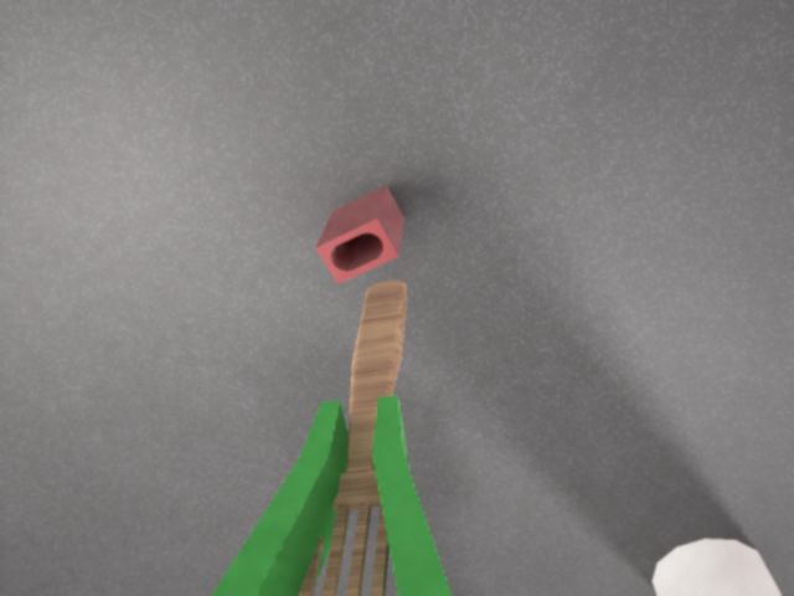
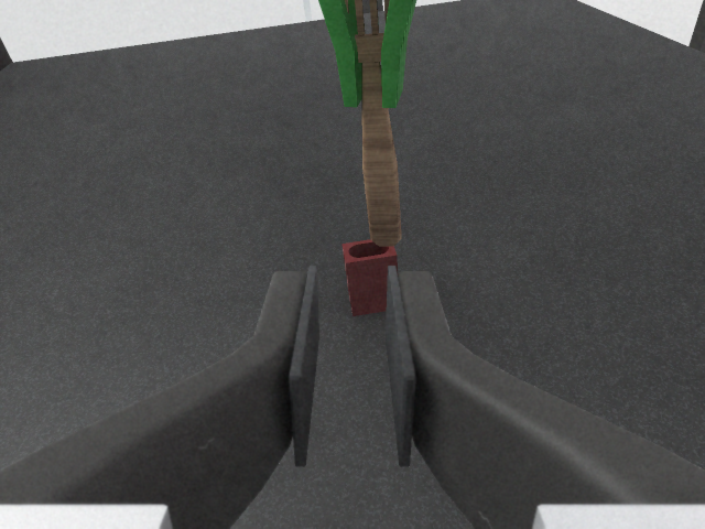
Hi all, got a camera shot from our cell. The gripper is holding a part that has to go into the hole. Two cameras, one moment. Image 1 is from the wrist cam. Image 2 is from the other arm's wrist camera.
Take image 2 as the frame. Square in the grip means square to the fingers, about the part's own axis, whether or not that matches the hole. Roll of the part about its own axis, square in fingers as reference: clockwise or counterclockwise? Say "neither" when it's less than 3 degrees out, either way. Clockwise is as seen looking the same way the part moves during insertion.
counterclockwise
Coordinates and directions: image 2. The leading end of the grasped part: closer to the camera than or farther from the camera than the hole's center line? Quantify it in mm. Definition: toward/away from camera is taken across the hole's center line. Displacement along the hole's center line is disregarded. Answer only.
12 mm closer
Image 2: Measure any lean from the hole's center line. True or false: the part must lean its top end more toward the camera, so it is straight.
False
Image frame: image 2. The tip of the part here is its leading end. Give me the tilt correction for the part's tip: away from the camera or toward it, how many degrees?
Toward the camera, 3°
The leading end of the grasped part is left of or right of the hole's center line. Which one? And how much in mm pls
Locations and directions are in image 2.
10 mm right
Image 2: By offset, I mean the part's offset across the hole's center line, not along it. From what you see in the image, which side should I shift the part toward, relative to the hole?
The left
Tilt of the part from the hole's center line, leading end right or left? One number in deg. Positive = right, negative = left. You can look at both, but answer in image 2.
1
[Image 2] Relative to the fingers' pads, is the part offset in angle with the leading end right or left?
right
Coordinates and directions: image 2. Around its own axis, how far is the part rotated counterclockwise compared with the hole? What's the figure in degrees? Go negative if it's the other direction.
-15
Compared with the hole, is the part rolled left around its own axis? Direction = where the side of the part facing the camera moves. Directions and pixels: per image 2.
yes
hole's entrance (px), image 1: (356, 252)
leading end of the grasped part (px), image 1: (388, 285)
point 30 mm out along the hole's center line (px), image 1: (346, 287)
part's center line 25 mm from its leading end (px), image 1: (382, 321)
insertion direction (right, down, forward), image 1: [0.07, -0.48, 0.87]
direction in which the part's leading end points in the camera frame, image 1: [0.06, -0.53, 0.84]
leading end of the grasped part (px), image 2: (386, 243)
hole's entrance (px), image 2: (368, 249)
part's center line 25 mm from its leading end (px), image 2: (383, 204)
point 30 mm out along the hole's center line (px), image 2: (364, 203)
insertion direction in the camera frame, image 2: [0.10, 0.77, 0.63]
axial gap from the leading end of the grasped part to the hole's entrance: 12 mm
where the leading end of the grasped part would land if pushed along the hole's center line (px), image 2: (387, 261)
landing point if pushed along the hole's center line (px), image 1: (390, 271)
